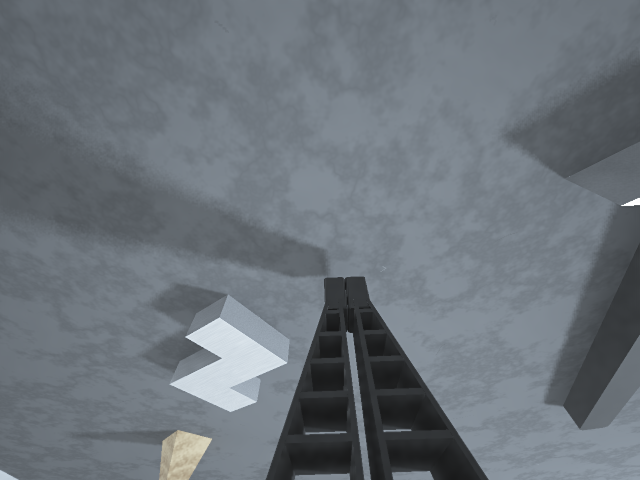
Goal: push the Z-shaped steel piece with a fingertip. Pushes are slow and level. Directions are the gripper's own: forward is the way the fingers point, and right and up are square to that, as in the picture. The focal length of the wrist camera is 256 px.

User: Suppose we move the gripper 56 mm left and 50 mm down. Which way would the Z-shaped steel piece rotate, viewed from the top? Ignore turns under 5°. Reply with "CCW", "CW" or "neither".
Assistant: neither

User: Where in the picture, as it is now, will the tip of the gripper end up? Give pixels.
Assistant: (254, 349)

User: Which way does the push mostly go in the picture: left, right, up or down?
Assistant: left

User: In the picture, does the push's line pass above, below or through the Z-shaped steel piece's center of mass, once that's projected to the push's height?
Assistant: Through it
